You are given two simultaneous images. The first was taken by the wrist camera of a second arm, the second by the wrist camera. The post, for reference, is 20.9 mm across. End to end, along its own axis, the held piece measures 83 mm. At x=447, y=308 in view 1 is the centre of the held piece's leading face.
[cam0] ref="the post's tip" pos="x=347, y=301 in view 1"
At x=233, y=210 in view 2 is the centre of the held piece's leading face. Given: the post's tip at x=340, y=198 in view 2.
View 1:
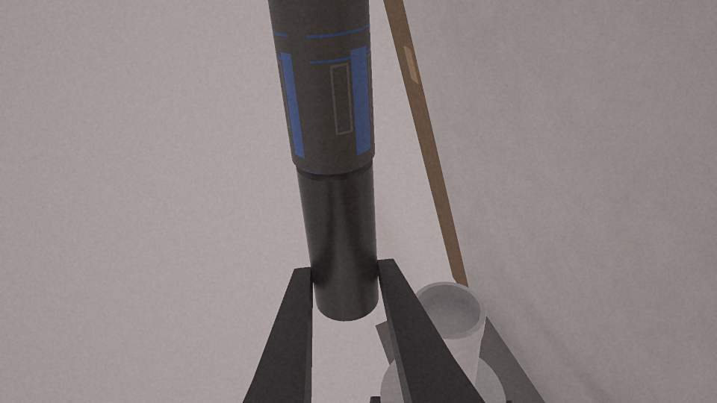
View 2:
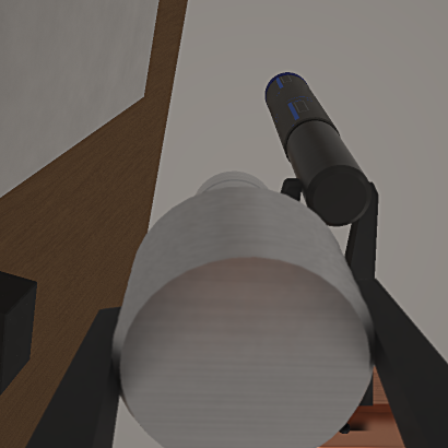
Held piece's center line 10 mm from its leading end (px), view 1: x=446, y=327
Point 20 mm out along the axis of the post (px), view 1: x=351, y=342
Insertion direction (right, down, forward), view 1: [-0.06, -0.84, -0.54]
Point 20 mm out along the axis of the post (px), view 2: x=353, y=225
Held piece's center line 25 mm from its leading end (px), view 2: x=236, y=243
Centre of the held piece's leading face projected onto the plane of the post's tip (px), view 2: x=232, y=205
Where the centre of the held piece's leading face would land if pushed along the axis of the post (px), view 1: x=448, y=299

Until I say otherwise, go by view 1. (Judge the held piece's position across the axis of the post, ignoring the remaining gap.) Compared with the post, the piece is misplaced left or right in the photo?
Right

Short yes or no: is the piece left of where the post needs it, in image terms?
No

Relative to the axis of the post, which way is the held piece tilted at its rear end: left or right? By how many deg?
0.6° right

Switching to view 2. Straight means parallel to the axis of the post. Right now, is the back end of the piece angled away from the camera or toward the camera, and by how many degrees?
Toward the camera, 2.9 degrees

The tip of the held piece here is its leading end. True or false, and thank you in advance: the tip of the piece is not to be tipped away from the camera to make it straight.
True

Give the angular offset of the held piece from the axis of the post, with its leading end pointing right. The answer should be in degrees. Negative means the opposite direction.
0.0
